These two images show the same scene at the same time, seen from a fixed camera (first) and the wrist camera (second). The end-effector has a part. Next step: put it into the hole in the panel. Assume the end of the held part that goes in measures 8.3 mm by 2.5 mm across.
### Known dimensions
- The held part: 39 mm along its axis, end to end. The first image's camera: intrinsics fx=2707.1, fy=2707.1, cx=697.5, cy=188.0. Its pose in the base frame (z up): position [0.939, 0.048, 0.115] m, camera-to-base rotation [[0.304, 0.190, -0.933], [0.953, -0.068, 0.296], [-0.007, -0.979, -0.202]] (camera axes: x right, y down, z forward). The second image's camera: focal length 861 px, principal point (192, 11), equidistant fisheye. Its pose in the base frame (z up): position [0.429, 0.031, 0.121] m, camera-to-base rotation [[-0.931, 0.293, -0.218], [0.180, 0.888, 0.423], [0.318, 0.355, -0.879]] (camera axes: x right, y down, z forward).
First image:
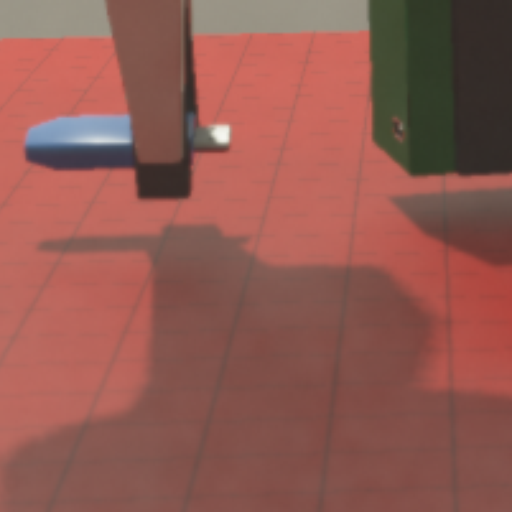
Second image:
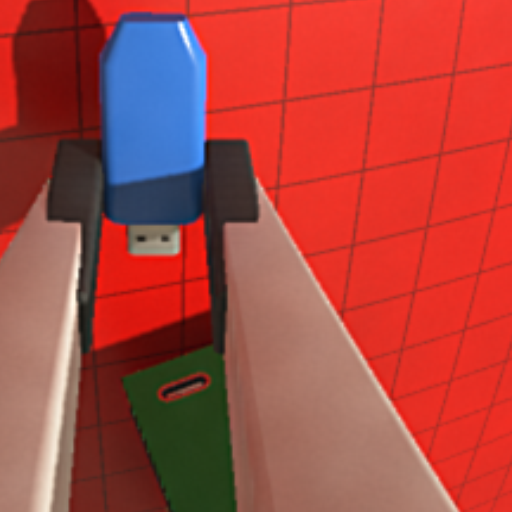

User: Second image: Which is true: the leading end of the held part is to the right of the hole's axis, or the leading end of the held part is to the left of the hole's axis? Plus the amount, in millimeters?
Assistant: 1.5 mm right
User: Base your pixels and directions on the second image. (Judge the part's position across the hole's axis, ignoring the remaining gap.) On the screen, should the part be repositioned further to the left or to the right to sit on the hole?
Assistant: It should be repositioned further to the left.
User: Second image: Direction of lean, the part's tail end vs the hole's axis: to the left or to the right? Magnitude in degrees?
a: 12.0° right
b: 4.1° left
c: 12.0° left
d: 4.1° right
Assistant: a
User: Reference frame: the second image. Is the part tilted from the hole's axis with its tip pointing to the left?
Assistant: Yes
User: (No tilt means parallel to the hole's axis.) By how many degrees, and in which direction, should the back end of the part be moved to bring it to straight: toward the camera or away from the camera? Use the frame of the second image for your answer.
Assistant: 1.6°, toward the camera
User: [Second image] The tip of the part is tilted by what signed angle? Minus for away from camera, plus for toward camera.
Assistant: +1.6°
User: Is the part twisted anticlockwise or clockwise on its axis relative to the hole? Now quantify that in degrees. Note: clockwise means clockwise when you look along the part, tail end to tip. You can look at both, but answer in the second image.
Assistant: 16.5° clockwise
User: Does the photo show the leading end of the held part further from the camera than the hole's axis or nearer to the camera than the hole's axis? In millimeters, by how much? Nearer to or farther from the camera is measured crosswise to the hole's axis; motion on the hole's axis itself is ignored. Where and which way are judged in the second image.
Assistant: 0.2 mm further
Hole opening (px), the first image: (398, 129)
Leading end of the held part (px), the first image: (230, 138)
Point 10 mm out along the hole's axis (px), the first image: (348, 132)
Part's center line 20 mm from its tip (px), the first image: (126, 141)
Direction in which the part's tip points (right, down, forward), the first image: [1.00, -0.03, 0.09]
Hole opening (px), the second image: (184, 387)
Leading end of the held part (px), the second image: (153, 250)
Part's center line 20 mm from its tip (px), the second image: (152, 139)
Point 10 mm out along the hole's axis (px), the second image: (173, 351)
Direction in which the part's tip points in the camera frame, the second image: [-0.02, 0.93, 0.36]
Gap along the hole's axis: 33.0 mm
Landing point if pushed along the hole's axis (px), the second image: (191, 384)
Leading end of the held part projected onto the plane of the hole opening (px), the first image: (397, 128)
